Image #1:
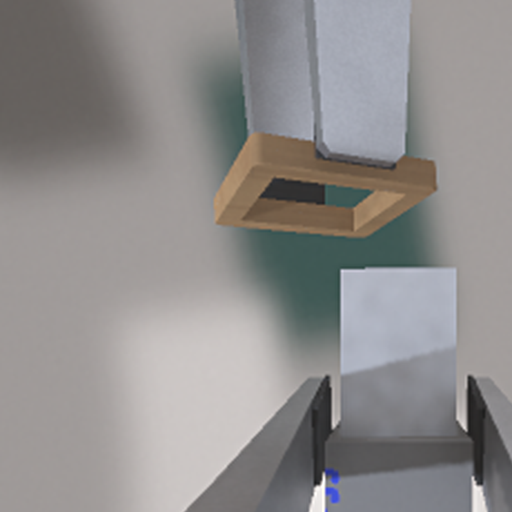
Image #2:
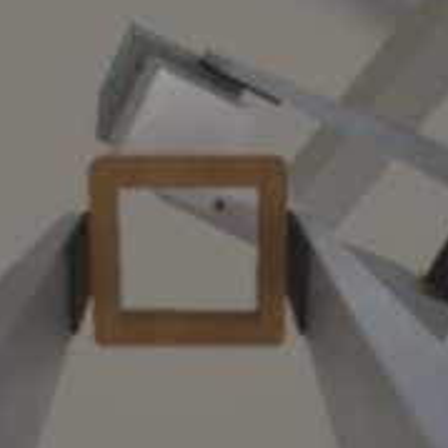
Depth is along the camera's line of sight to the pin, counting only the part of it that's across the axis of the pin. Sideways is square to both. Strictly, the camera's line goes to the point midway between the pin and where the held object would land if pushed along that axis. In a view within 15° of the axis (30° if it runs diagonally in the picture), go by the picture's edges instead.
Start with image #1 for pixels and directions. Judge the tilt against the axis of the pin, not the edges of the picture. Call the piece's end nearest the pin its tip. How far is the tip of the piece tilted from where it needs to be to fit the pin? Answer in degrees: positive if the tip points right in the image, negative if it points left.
+2°
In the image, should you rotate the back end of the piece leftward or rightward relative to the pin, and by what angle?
Rightward, 2°
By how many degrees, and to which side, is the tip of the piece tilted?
2° to the right
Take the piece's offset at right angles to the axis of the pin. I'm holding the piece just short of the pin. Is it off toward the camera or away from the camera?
It's off toward the camera.
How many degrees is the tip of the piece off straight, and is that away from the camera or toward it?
7°, toward the camera
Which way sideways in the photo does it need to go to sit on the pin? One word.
right
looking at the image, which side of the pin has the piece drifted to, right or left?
left
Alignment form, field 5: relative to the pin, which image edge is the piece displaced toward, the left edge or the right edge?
Left edge
